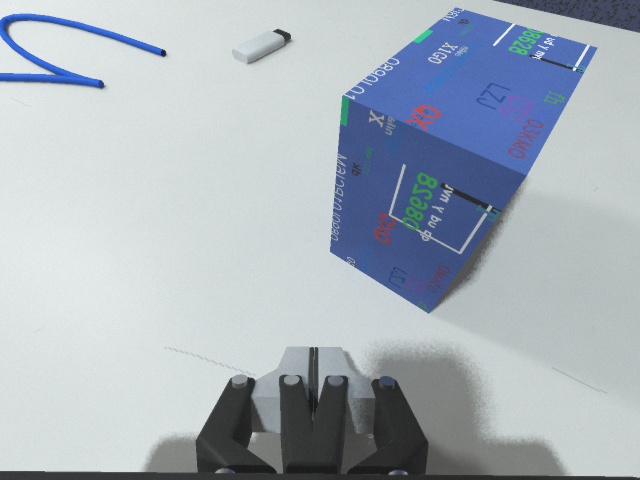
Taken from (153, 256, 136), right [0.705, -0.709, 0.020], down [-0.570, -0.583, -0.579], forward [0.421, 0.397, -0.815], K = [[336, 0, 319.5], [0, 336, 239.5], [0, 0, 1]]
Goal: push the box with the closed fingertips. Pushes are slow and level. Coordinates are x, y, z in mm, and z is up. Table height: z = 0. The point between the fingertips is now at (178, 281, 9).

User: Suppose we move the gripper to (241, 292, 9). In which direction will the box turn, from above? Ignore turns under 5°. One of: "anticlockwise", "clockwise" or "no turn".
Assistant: no turn

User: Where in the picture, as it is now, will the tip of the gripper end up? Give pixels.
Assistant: (394, 245)

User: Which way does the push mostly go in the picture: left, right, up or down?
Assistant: up

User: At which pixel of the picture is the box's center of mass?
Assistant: (441, 166)

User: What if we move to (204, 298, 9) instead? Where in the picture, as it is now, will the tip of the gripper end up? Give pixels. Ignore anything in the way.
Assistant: (329, 286)

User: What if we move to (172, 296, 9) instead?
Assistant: (274, 343)

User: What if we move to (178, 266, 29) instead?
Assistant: (347, 378)

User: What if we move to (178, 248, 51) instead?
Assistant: (416, 416)

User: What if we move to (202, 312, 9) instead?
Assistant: (302, 269)

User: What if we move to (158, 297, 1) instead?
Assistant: (245, 376)

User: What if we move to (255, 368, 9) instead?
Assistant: (302, 151)
